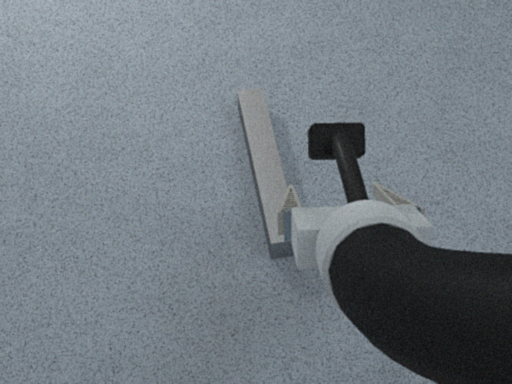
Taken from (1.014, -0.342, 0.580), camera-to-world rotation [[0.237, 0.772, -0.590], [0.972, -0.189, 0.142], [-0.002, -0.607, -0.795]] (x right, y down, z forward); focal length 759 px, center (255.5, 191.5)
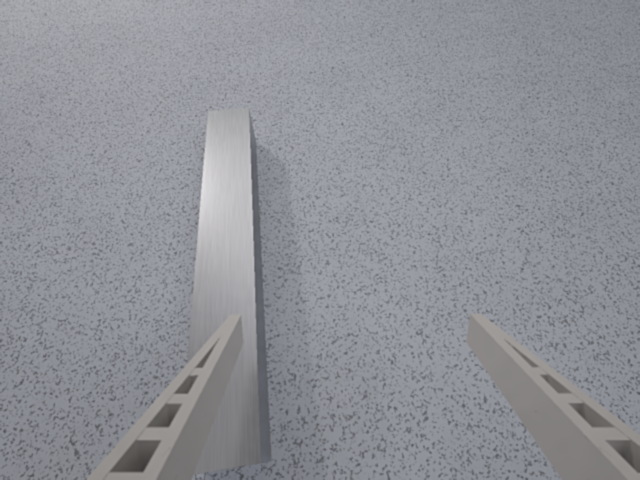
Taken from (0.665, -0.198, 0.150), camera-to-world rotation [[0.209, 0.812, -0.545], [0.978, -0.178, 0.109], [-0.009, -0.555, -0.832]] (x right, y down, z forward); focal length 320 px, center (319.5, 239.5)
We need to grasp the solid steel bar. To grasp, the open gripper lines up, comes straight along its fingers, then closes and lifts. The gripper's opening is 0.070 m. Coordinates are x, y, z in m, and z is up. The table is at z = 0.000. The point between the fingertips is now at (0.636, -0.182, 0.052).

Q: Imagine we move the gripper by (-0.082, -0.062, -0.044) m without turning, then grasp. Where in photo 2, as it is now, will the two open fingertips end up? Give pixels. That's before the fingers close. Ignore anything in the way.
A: (133, 233) and (261, 232)

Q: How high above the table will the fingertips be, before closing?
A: 0.008 m

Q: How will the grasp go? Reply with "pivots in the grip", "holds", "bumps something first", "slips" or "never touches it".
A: bumps something first
